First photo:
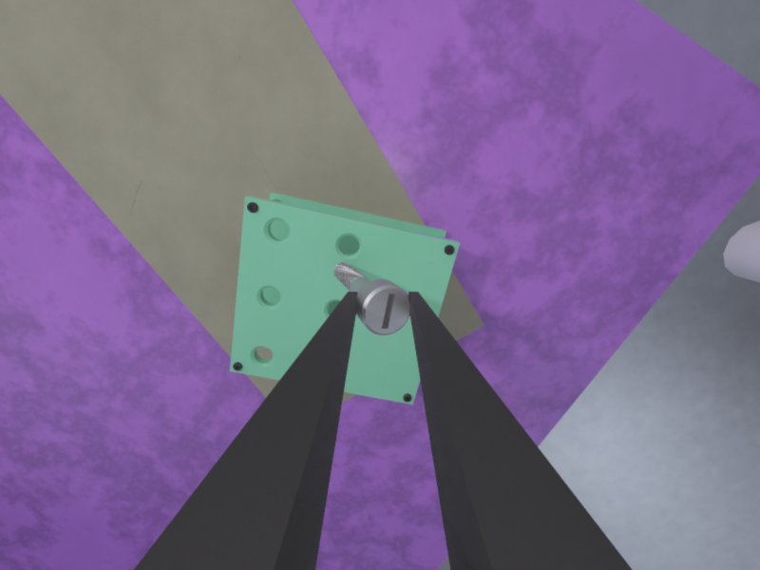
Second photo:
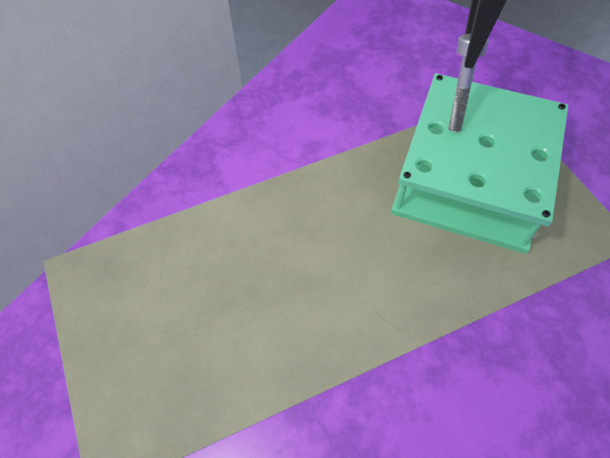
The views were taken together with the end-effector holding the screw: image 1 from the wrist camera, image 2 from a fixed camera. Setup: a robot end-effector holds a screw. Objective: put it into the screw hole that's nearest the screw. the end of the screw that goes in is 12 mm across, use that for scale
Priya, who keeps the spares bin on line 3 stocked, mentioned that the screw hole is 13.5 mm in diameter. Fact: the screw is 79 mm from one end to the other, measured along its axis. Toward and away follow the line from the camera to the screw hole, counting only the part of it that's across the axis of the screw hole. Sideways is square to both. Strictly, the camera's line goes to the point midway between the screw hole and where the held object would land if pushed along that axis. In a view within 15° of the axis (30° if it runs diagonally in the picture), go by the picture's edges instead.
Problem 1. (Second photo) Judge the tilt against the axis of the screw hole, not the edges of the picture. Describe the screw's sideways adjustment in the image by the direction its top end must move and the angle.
Right, 7°
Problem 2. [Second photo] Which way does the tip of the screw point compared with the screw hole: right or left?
Right
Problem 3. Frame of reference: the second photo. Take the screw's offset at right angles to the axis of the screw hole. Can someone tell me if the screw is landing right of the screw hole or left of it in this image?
It's landing right of it.
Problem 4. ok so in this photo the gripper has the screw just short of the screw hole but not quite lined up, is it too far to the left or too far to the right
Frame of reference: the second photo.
too far to the right
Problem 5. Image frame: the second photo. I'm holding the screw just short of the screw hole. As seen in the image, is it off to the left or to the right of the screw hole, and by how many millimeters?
To the right, 15.7 mm
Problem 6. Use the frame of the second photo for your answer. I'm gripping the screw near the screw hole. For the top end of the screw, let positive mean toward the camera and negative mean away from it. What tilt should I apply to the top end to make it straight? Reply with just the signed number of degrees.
20
